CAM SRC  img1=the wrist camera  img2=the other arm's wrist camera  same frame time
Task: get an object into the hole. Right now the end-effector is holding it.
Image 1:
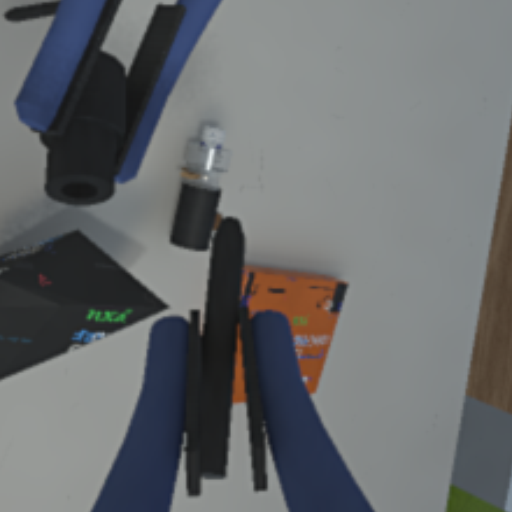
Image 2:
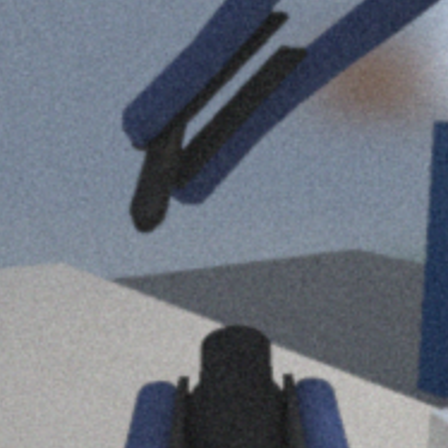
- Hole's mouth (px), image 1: (79, 190)
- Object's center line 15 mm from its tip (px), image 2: (158, 172)
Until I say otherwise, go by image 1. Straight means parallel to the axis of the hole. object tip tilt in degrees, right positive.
7.7
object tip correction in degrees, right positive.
-7.7
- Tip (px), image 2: (144, 224)
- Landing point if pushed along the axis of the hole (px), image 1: (229, 189)
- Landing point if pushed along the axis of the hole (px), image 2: (141, 252)
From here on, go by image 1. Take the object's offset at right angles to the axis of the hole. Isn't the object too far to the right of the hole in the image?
Yes
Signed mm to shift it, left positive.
24 mm
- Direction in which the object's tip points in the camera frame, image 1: [0.06, -0.87, 0.49]
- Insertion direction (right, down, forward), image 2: [0.07, 0.67, -0.74]
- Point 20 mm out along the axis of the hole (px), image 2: (234, 261)
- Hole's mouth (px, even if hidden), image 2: (235, 349)
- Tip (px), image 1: (230, 220)
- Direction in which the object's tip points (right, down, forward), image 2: [0.01, 0.58, -0.82]
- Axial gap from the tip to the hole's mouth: 0.6 cm
